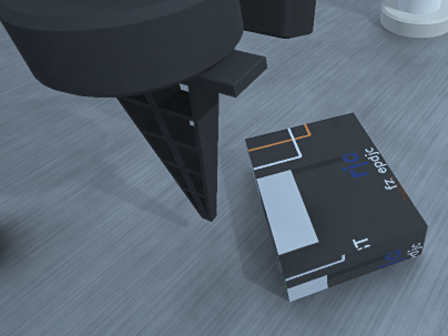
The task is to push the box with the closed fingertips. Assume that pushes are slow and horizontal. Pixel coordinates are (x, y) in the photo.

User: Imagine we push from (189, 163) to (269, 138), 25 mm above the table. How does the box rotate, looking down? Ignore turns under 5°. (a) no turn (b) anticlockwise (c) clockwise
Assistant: c
